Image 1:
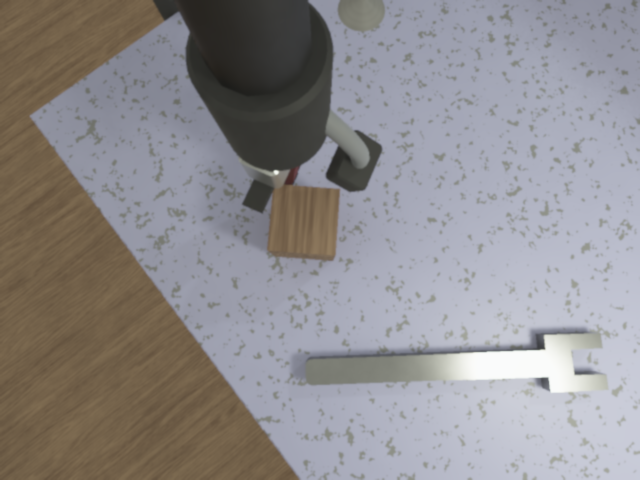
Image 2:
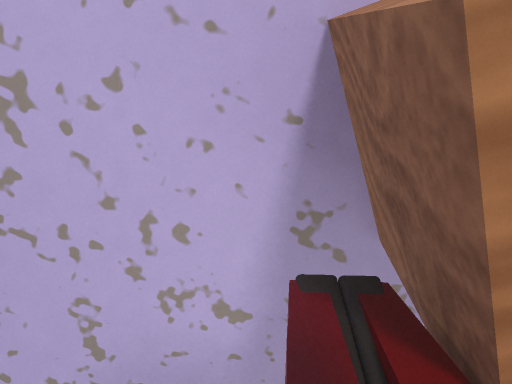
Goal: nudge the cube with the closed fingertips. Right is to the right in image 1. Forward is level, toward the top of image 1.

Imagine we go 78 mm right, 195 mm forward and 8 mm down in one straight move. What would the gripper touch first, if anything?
Nothing
